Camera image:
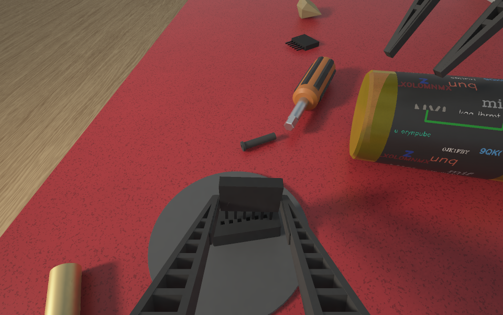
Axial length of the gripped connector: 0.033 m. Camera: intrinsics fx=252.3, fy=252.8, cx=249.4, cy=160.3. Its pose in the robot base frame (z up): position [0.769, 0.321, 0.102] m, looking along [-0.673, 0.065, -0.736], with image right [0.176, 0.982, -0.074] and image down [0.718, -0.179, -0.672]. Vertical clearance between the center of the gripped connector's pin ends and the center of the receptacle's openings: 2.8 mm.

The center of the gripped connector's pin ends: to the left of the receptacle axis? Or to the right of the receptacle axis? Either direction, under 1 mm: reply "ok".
Right
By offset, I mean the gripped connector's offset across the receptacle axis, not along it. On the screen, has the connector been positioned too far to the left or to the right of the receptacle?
It has been positioned too far to the right.
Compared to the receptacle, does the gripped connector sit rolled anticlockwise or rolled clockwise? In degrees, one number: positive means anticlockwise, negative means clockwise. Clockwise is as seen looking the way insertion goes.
-7
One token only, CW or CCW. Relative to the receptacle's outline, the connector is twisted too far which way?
CW
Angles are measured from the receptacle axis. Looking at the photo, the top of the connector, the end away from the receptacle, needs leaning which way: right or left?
left
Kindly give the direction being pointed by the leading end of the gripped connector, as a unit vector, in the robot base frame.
[0.02, -0.12, -0.99]
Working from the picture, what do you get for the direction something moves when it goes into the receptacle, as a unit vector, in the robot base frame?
[0.00, 0.00, -1.00]
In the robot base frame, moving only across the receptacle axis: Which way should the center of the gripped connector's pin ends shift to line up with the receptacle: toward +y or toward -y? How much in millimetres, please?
-y, 3 mm
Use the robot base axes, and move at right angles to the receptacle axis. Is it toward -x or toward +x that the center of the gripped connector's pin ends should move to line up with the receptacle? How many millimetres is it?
-x, 1 mm
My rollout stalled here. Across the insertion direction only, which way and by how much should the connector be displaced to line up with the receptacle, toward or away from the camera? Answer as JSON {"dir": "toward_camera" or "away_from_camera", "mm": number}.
{"dir": "away_from_camera", "mm": 1}
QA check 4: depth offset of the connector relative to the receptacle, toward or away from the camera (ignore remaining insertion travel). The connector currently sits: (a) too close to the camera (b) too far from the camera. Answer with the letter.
a
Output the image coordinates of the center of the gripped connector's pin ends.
[248, 218]
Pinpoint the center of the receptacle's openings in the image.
[243, 219]
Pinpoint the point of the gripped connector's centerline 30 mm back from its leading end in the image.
[251, 185]
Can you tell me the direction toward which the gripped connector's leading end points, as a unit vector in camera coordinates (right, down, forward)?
[-0.04, 0.70, 0.71]
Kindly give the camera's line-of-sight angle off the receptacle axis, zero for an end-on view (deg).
30 deg
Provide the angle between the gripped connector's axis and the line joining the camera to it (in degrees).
32 deg
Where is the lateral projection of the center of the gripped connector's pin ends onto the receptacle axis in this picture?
[243, 216]
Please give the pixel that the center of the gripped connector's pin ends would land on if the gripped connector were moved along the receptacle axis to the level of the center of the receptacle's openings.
[249, 220]
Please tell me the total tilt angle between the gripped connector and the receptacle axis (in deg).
7 deg
